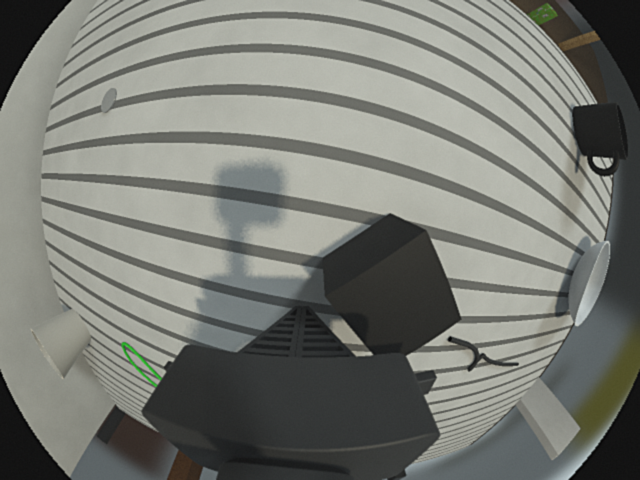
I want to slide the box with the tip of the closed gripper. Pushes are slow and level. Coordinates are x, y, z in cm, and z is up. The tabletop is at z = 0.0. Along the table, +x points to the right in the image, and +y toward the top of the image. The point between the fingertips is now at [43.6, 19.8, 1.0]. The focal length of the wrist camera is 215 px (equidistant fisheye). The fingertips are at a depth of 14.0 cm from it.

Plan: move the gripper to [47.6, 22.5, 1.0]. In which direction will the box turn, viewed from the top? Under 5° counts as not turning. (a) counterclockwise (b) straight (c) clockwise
c

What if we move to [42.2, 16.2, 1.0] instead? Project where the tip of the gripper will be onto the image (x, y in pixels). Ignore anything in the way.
[285, 347]

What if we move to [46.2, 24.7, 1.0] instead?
[342, 242]

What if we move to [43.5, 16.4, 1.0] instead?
[302, 347]

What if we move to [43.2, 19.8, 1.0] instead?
[296, 310]

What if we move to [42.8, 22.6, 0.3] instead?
[289, 270]
